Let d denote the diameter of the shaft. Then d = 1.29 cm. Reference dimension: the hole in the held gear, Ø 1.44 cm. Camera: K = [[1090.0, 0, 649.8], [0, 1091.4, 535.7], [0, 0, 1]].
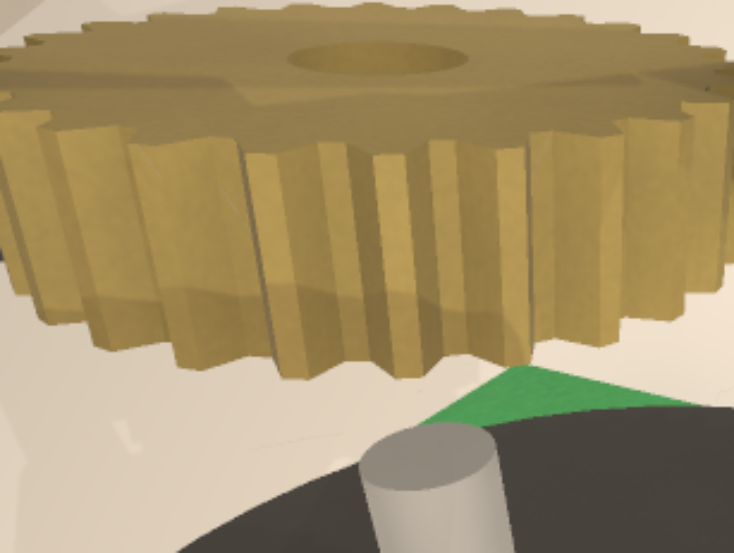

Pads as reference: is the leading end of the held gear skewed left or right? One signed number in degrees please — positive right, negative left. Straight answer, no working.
-6
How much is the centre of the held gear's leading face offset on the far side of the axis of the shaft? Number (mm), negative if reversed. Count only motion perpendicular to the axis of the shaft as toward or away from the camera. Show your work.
Leading end at (395, 232), shaft at (427, 454)
Gap along the axis ≈ 19.7 mm
Pushed straight on, it lands at (436, 430)
Its miss has a component of 22.5 px farther from the camera
Scale that way ≈ 4.82 px/mm
Offset = 22.5 / 4.82 = 4.7 mm
Answer: +4.7
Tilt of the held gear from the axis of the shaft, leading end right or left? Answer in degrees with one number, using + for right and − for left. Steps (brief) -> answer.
Leading end at (395, 232)
10 mm back along its center line: (383, 112)
If it were straight, that would be at (370, 113)
The difference has a component of 13.4 px right
At about 12.26 px/mm, that's 13.4 / 12.26 = 1.1 mm
Its tail end leans asin(1.1 / 10) = 6° that way, so its leading end points left
Answer: -6
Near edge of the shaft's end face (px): (434, 488)
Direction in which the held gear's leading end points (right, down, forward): [-0.04, 0.83, 0.55]
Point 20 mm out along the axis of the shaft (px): (382, 248)
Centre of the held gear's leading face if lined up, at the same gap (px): (383, 251)
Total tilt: 6°
